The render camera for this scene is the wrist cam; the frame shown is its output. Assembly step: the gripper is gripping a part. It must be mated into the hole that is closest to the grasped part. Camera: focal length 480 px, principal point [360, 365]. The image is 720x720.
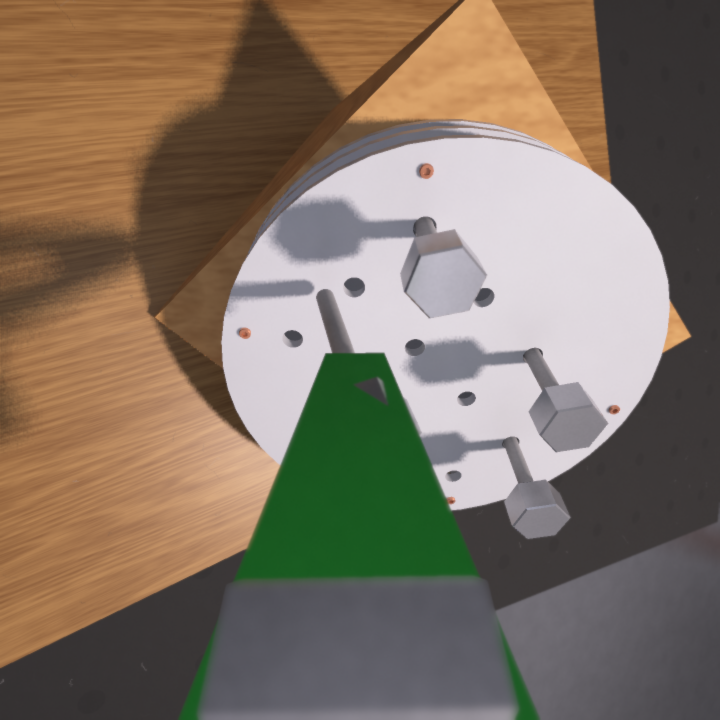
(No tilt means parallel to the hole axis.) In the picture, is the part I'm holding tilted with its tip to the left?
Yes

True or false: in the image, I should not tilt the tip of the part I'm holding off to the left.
True

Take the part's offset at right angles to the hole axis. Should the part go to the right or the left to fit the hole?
It should go to the right.
